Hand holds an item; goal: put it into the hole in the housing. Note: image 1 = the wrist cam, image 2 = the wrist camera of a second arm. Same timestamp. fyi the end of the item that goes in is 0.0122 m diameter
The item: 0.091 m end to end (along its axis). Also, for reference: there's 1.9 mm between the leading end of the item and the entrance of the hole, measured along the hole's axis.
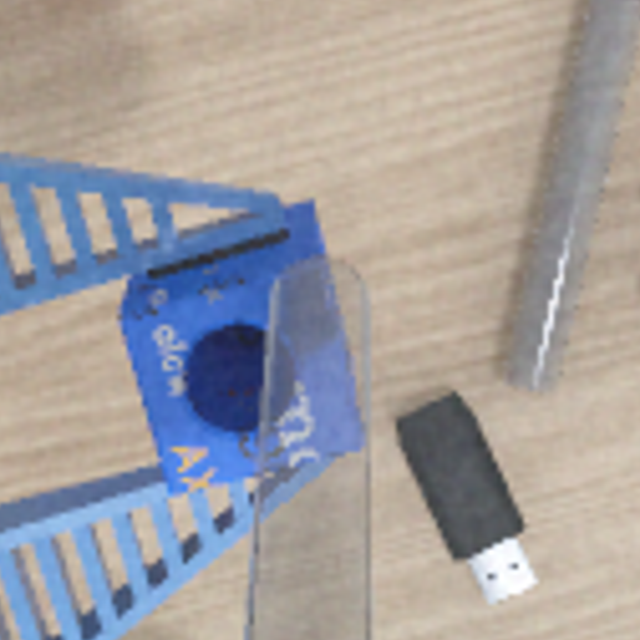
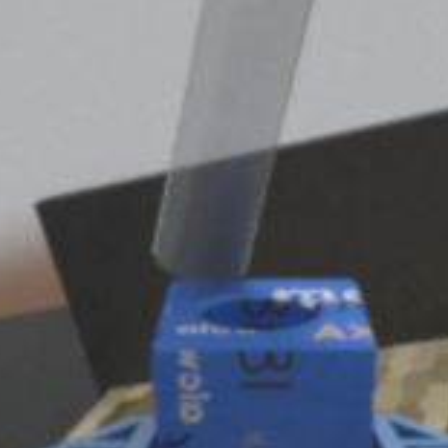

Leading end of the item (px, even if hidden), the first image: (319, 299)
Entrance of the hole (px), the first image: (239, 380)
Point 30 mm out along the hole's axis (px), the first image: (235, 454)
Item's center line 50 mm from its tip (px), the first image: (311, 537)
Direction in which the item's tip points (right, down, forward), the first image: [0.06, -0.65, 0.76]
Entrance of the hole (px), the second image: (258, 308)
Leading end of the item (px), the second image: (198, 267)
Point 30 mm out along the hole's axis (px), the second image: (256, 43)
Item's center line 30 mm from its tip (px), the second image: (251, 31)
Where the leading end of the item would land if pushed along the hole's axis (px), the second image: (198, 280)
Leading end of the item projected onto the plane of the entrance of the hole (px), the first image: (319, 295)

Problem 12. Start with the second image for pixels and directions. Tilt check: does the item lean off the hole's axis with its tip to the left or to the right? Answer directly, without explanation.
Left

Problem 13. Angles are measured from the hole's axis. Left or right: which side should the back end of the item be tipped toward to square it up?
Left

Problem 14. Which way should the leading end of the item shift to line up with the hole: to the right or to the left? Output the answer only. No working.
Right

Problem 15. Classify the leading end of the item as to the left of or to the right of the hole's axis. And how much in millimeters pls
Left, 7.5 mm

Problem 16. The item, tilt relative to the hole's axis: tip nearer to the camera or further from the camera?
Further

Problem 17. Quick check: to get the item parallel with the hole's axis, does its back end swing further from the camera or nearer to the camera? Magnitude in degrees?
Further, 6°

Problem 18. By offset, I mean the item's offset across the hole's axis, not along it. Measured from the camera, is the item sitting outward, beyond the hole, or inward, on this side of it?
Outward

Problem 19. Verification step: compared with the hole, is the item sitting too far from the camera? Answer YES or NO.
YES
